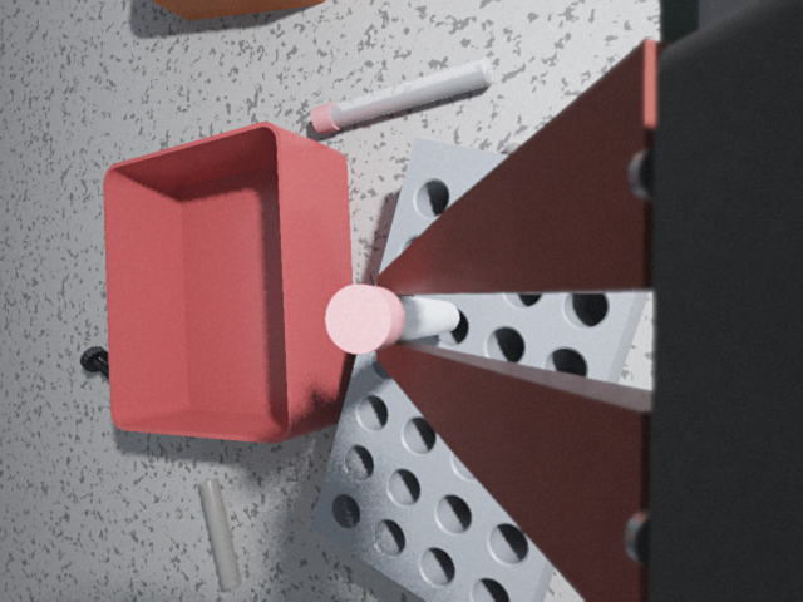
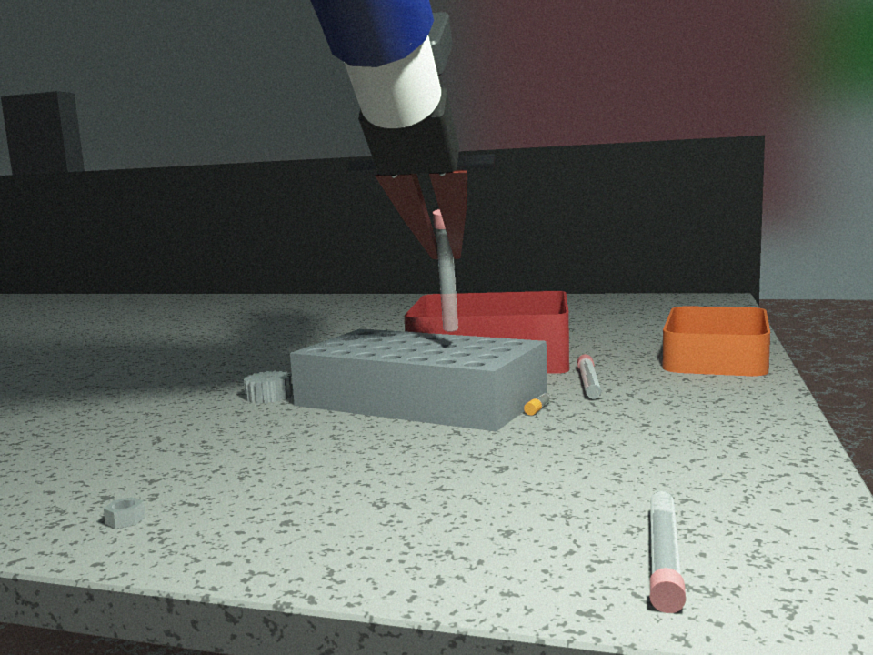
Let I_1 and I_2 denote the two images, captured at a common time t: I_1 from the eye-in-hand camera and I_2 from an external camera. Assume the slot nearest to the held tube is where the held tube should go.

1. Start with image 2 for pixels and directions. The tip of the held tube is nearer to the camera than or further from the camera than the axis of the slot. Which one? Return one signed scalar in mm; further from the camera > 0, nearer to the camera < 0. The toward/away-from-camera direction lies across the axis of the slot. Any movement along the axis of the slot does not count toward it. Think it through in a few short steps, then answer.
Image 2: leading end at (450, 328), slot at (446, 345)
Image 1: leading end at (443, 317), slot at (450, 327)
Let g be the gap along the axis, d the offset away from image 2's camera, and s the offset to the right in image 2
s ≈ 3.9 mm
In image 2 it looks 13.9 mm out along the axis: 0.98 g + 0.22 d = 13.9
In image 1 it looks 2.1 mm out along the axis: 0.41 g + 0.91 d + 0.07 s = 2.1
Solving: g = 15.3 mm, d = -4.9 mm
=> -4.9
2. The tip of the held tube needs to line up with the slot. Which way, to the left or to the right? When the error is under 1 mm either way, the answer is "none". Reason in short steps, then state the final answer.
Leading end at (450, 328), slot at (446, 345)
Gap along the axis ≈ 15.4 mm
Pushed straight in, it lands at (451, 346)
Its miss has a component of 4.5 px to the right
Scale that way ≈ 1.17 px/mm
Offset = 4.5 / 1.17 = 3.8 mm
=> Left
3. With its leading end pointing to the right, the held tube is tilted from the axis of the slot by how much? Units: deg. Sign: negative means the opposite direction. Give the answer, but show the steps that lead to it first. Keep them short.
Leading end at (450, 328)
50 mm back along its center line: (446, 274)
If it were straight, that would be at (448, 270)
The difference has a component of 1.5 px to the left
At about 1.21 px/mm, that's 1.5 / 1.21 = 1.2 mm
Its tail end leans asin(1.2 / 50) = 1° that way, so its leading end points to the right
=> +1
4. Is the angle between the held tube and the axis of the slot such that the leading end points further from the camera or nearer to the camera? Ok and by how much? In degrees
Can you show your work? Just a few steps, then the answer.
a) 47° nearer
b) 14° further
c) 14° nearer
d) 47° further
If it were straight, the held tube would be seen about 78° from end-on
It's seen about 64° from end-on
Its tail end leans 78 - 64 = 14° nearer to the camera, so its leading end points further from the camera
=> b
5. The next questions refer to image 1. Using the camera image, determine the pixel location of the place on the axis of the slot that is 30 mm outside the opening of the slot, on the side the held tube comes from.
(417, 330)
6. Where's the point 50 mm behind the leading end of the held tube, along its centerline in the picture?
(414, 317)
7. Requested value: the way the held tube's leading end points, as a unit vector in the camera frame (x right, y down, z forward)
[0.26, 0.02, 0.97]
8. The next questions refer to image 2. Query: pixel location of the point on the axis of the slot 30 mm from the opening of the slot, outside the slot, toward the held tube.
(445, 311)
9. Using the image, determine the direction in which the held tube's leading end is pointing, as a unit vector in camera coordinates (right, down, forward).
[0.07, 0.90, 0.43]
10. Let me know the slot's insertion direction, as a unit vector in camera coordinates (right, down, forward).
[0.05, 0.98, 0.20]
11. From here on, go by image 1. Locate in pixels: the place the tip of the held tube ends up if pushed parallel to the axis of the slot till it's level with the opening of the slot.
(458, 316)
